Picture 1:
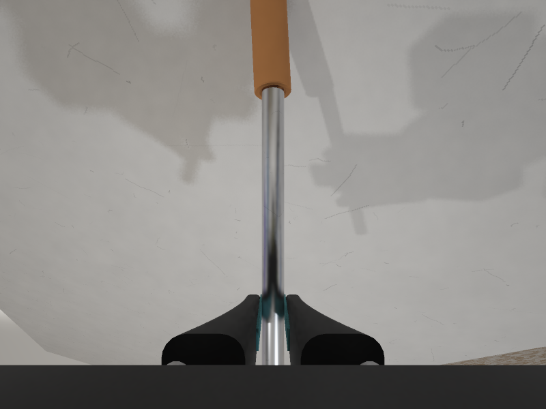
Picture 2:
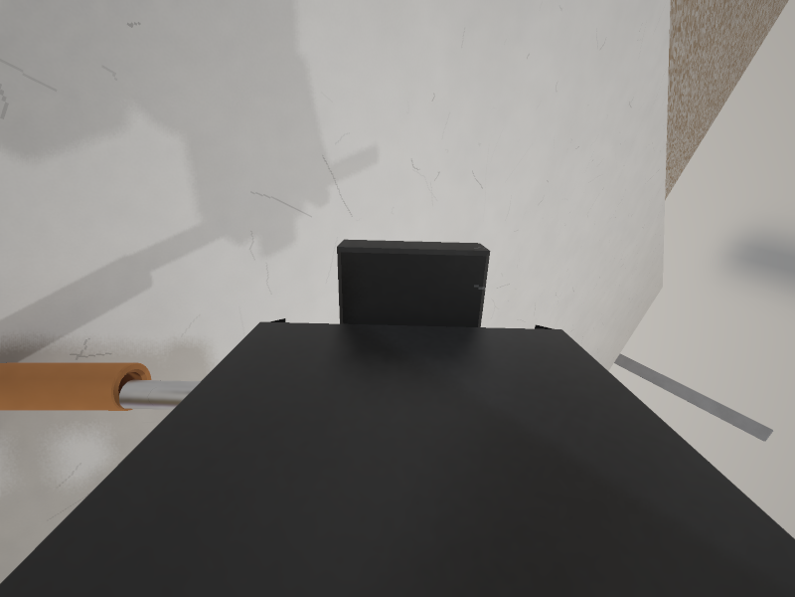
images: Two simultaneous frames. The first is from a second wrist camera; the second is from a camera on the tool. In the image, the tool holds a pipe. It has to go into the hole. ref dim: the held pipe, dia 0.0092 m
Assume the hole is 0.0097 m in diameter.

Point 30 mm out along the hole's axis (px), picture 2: (218, 386)
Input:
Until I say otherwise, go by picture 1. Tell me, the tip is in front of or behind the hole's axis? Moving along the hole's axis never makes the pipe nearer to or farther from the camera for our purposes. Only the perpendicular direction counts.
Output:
In front
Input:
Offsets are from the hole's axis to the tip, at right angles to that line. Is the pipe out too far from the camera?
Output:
No
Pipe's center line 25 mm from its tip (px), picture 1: (273, 153)
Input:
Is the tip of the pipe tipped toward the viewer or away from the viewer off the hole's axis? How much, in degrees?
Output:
2 deg toward
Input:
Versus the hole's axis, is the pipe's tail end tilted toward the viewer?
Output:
No
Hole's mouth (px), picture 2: (133, 386)
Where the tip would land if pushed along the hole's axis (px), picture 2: (123, 393)
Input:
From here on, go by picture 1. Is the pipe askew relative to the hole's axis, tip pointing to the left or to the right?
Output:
Right
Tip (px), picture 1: (273, 93)
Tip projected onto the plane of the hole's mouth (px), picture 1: (272, 87)
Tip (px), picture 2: (130, 393)
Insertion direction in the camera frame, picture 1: [-0.05, -1.00, 0.03]
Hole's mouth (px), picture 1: (272, 92)
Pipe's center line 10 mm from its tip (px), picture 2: (161, 394)
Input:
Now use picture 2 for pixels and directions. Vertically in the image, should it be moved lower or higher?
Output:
Higher
